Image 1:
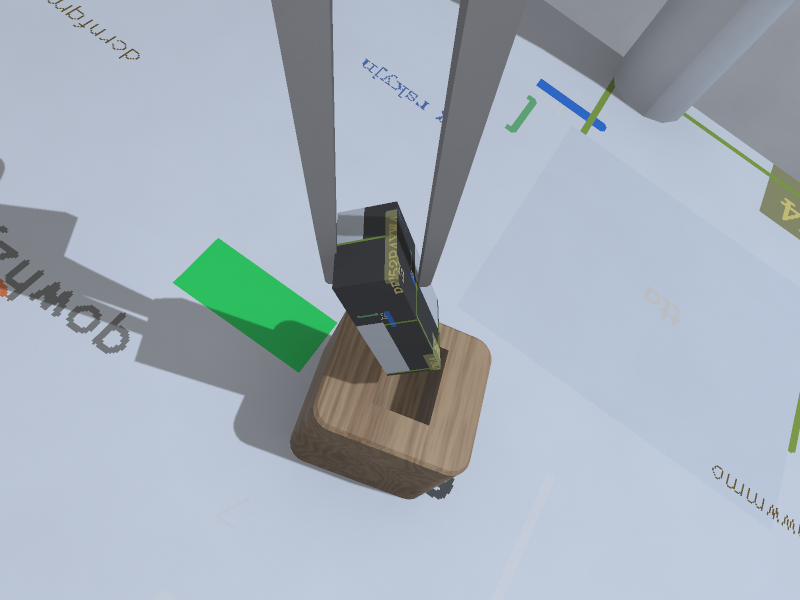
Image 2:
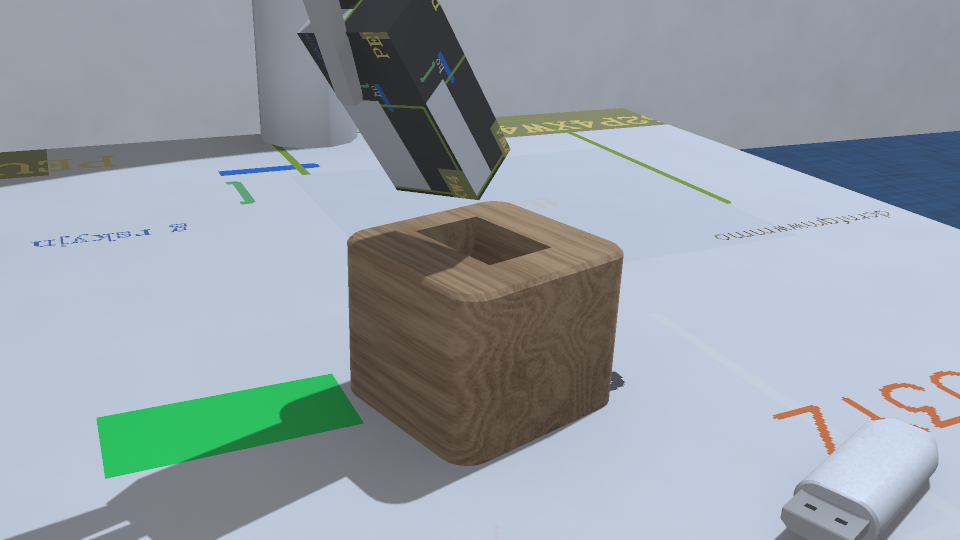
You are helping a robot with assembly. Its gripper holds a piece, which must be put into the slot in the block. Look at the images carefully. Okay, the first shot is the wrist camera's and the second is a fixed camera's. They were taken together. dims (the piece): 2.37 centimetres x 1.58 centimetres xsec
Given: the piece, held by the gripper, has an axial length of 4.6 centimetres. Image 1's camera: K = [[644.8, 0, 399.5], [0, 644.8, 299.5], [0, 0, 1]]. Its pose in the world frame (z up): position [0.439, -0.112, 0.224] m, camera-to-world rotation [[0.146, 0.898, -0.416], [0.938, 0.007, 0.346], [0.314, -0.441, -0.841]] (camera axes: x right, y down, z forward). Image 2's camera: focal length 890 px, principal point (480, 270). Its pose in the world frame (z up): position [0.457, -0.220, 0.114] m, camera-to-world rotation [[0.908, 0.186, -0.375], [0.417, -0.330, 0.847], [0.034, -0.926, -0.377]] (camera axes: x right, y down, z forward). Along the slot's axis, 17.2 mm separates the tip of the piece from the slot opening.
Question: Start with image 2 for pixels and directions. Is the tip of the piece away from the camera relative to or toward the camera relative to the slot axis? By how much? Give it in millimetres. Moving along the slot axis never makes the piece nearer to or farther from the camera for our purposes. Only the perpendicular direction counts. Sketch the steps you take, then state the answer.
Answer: Image 2: tip at (453, 170), slot at (482, 239)
Image 1: tip at (413, 337), slot at (411, 375)
Let g be the gap along the axis, d the offset away from image 2's camera, and s the offset to the right in image 2
s ≈ -7.4 mm
In image 2 it looks 15.6 mm out along the axis: 0.94 g + 0.34 d + 0.01 s = 15.6
In image 1 it looks 8.6 mm out along the axis: 0.47 g + 0.85 d - 0.23 s = 8.6
Solving: g = 17.2 mm, d = -1.4 mm
Answer: toward, 1.4 mm

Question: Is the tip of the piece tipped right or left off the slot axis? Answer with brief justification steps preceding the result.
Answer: Tip at (453, 170)
30 mm back along its center line: (396, 68)
If it were straight, that would be at (456, 36)
The difference has a component of 56.8 px left
At about 4.72 px/mm, that's 56.8 / 4.72 = 12.0 mm
Its upper end leans asin(12.0 / 30) = 24° that way, so its tip points right
Answer: right

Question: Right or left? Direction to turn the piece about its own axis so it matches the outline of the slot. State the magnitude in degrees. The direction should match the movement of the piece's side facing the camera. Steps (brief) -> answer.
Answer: Across its tip, its midline runs from (436, 195) to (468, 145)
Matched to the slot, that would run from (430, 193) to (475, 147)
So it's rolled about 16° right
Answer: left, 16°

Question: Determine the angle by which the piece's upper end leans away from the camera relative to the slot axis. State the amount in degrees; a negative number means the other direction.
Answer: -26
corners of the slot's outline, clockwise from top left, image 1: (395, 328), (448, 350), (429, 425), (371, 403)
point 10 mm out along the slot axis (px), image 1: (422, 364)
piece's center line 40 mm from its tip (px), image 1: (372, 257)
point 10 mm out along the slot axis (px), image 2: (483, 199)
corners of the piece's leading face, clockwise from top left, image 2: (429, 142), (510, 149), (479, 200), (397, 190)
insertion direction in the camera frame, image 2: [-0.03, 0.93, 0.38]
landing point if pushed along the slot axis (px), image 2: (451, 240)
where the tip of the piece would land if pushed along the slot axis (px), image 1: (395, 358)

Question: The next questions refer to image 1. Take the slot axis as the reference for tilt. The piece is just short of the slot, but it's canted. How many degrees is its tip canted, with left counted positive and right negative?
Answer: -34°
